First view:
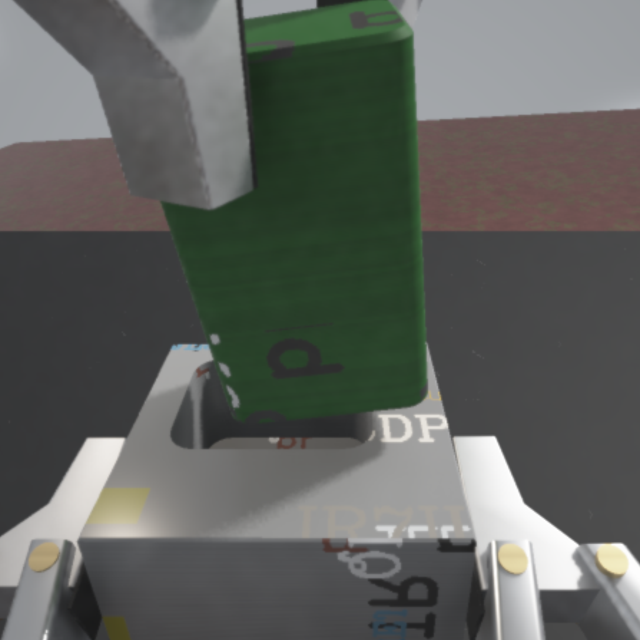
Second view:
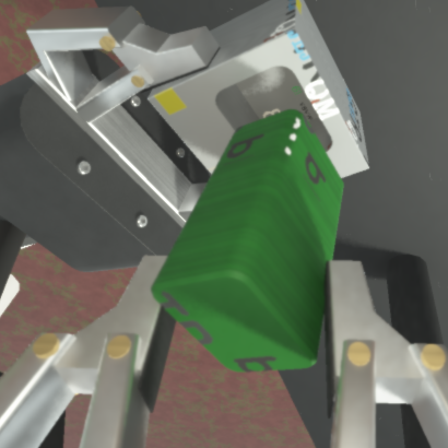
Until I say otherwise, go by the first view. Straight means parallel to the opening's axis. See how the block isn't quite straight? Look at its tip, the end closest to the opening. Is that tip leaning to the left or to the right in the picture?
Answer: Right
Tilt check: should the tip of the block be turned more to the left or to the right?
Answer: left
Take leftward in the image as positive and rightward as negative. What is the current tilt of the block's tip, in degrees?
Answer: -7°
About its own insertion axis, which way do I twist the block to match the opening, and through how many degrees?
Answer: Clockwise, through 2 degrees.
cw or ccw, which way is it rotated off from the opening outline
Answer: ccw
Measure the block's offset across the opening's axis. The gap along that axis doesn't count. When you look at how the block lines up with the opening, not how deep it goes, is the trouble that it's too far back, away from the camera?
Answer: No
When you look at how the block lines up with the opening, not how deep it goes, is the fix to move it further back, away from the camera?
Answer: Yes
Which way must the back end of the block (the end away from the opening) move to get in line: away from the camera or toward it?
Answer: Away from the camera
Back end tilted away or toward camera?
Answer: toward
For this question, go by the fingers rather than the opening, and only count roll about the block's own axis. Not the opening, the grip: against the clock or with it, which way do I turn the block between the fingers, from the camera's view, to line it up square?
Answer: with
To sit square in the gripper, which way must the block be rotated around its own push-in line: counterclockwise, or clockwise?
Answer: It must be rotated clockwise, by 29 degrees.
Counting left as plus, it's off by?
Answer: -11 mm
